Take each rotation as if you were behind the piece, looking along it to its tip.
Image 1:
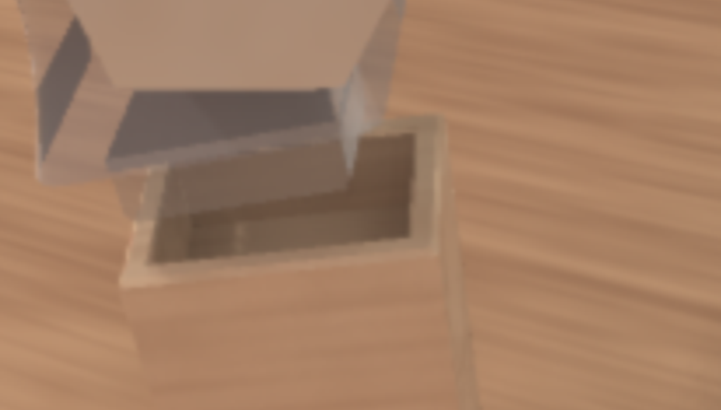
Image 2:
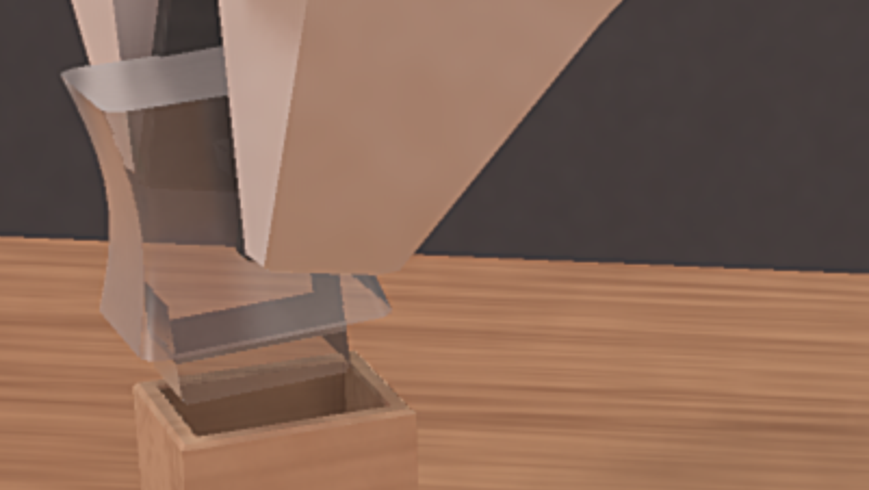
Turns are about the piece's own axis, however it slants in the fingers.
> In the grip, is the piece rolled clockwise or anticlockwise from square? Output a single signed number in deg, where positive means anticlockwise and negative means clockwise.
-8

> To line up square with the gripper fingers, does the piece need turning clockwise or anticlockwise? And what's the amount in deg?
8° anticlockwise
